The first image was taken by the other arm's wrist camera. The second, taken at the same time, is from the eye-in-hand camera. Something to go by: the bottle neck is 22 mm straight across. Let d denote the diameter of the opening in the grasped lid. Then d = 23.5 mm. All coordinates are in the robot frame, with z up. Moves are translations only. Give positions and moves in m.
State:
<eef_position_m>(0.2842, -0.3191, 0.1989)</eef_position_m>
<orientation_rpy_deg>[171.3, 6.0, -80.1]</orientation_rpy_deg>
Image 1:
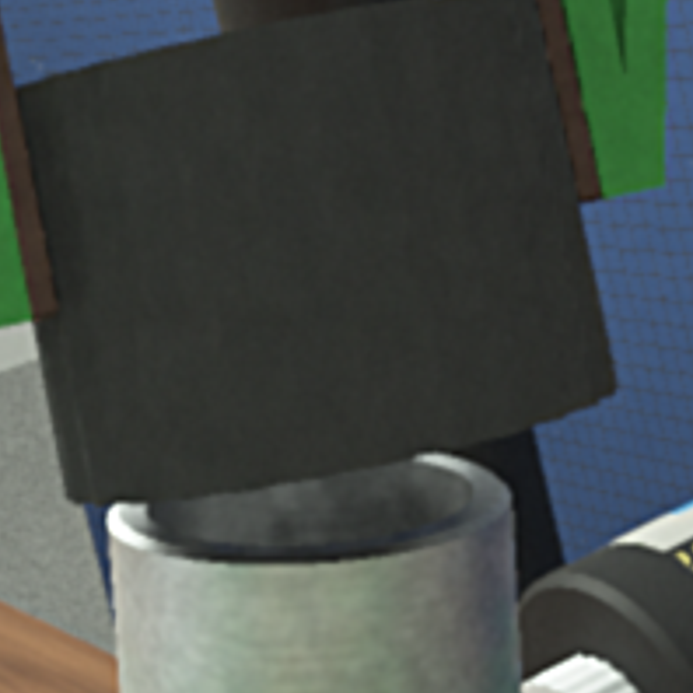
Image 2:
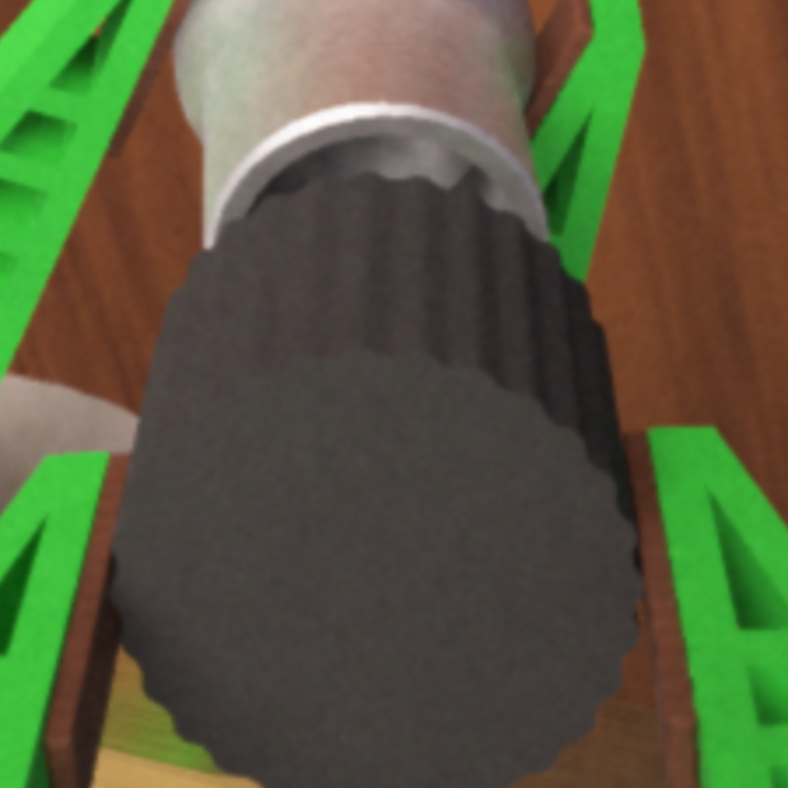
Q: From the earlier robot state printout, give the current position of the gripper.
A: (0.2842, -0.3191, 0.1989)

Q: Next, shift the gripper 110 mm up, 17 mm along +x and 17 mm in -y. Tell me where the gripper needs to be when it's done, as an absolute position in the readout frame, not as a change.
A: (0.3012, -0.3361, 0.3089)
